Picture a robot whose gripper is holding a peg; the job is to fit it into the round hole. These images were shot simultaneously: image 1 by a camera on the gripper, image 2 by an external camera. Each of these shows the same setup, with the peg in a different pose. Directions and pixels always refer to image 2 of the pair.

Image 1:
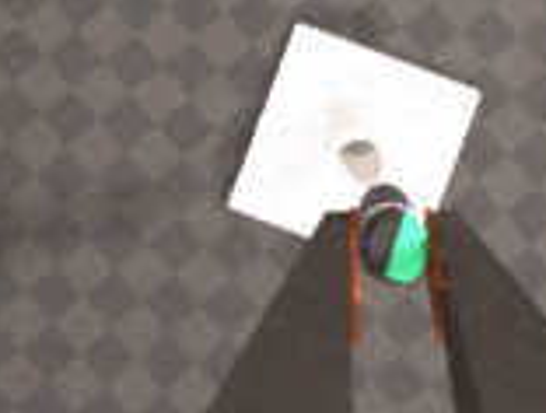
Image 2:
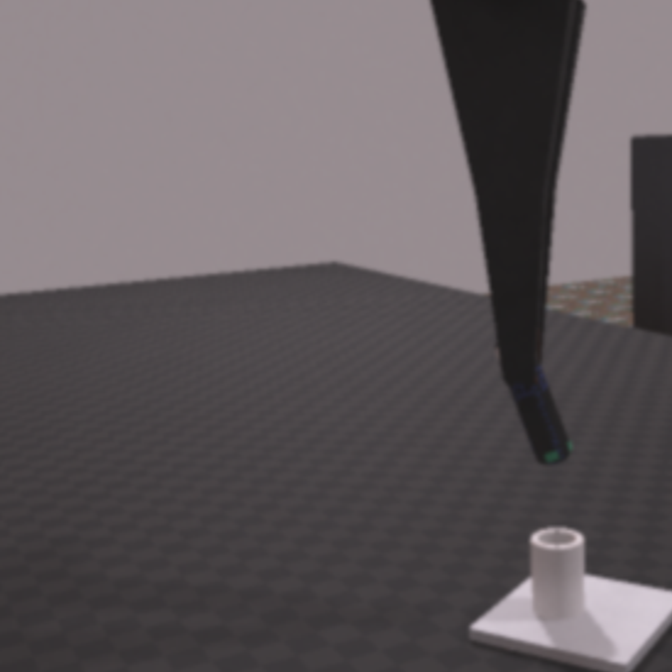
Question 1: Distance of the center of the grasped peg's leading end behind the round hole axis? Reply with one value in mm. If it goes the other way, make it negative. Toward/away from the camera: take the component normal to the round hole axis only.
4.7
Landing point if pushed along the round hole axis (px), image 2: (558, 532)

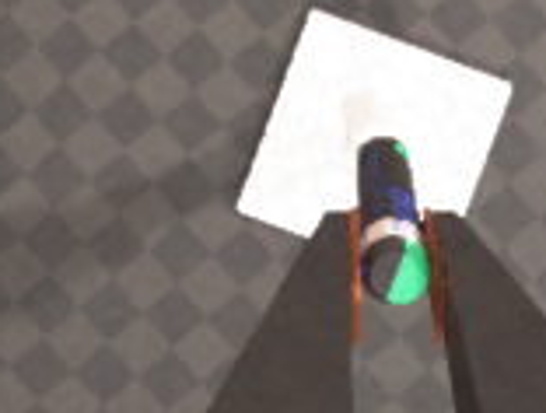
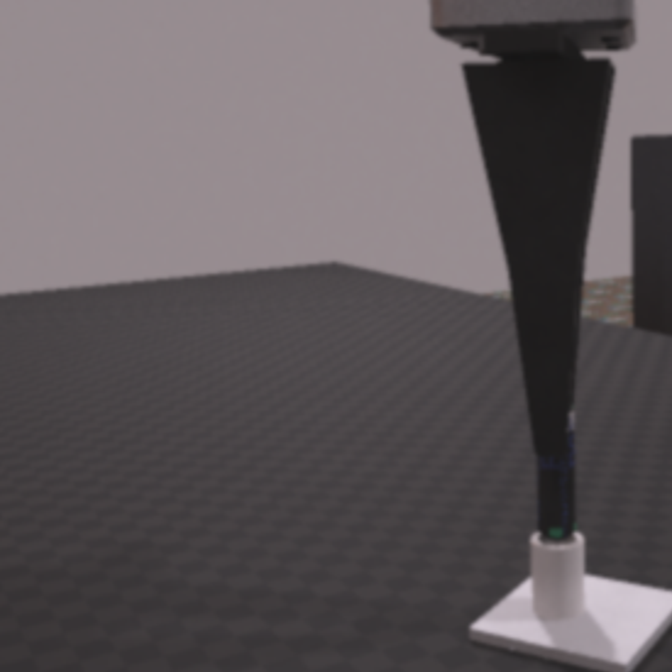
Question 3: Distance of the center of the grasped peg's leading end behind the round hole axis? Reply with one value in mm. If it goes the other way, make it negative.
0.0
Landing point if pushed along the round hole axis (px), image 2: (557, 538)

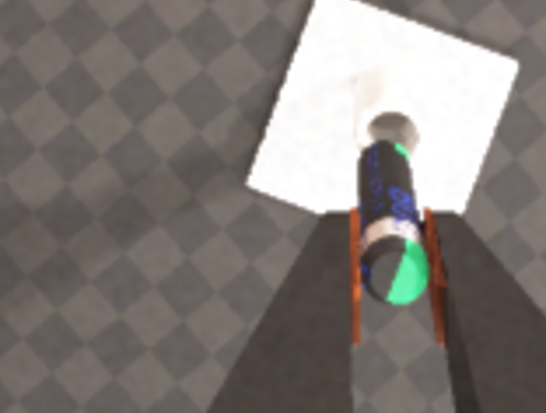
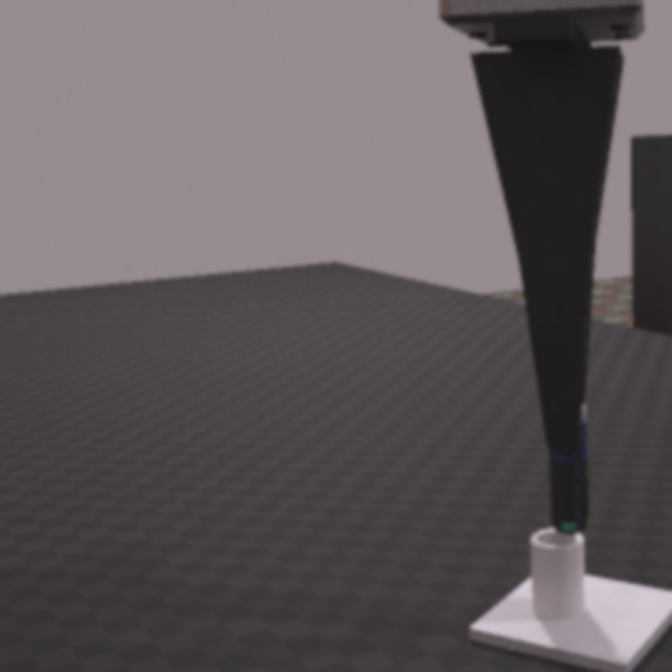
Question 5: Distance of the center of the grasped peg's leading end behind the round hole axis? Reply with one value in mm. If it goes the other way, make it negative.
-2.2
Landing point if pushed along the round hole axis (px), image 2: (570, 541)

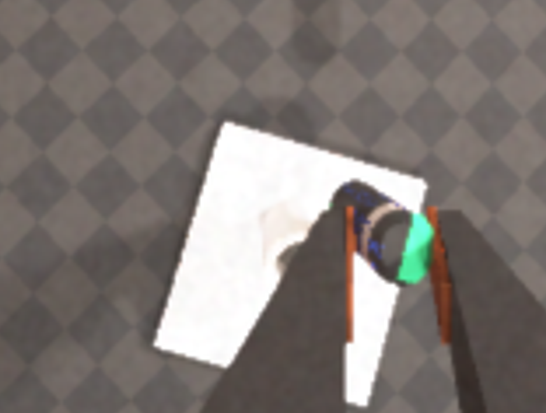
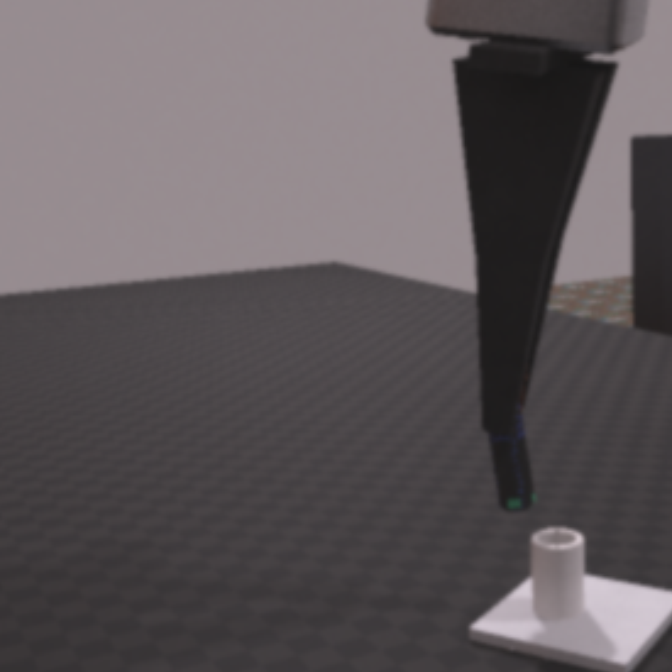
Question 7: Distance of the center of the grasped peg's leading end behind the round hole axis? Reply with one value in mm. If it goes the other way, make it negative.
12.1
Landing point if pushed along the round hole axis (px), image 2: (519, 523)

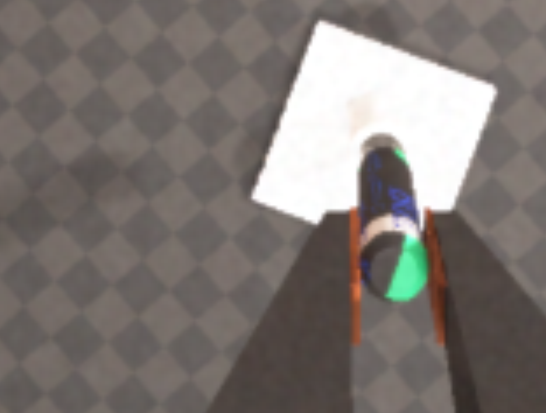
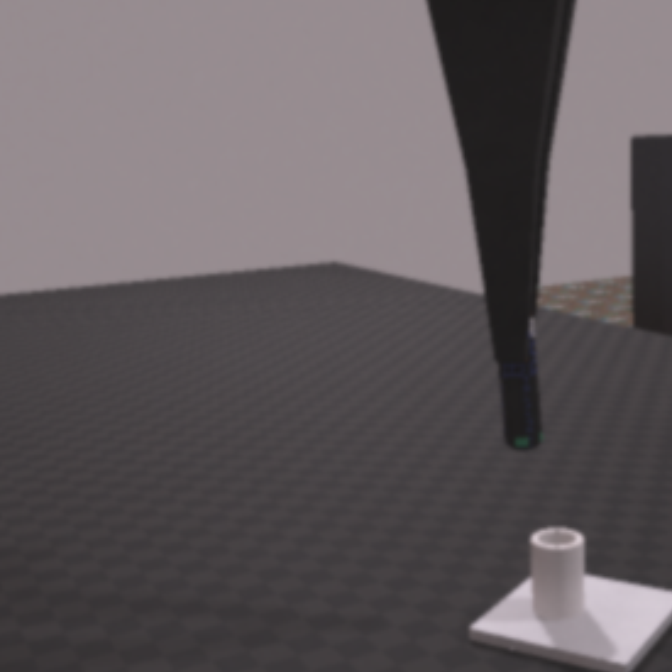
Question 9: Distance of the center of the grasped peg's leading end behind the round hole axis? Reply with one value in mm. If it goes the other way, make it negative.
0.3
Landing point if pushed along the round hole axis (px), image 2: (526, 537)
